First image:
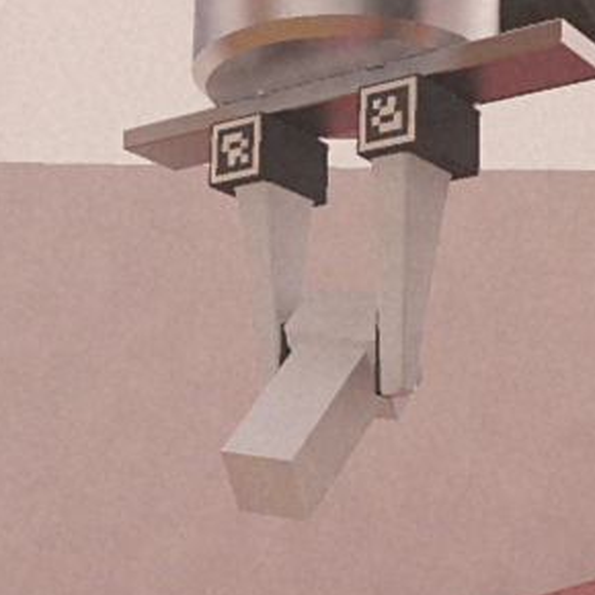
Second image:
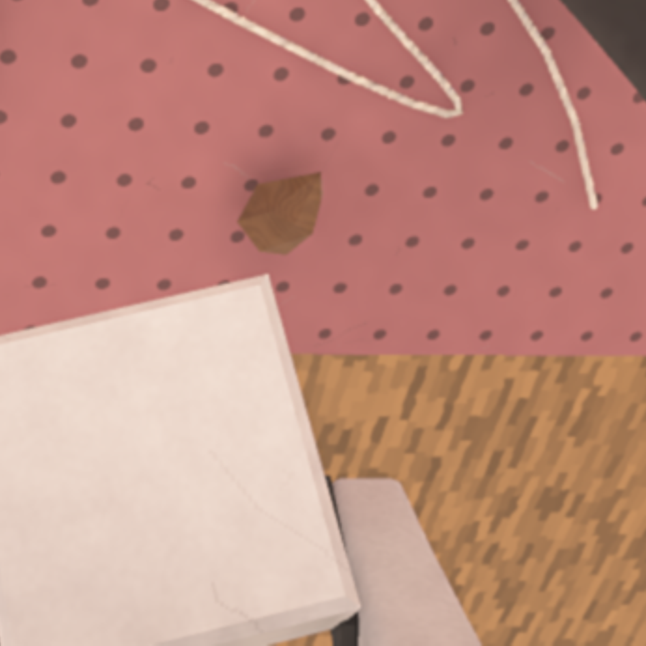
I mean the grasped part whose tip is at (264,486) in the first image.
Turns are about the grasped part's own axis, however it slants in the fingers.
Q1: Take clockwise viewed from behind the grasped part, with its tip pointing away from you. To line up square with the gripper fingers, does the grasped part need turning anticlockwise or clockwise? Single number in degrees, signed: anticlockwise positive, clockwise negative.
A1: -13

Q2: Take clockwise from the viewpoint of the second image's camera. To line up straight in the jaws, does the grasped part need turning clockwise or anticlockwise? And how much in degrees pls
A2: 13° clockwise

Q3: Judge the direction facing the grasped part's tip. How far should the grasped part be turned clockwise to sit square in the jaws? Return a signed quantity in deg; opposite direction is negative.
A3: -13
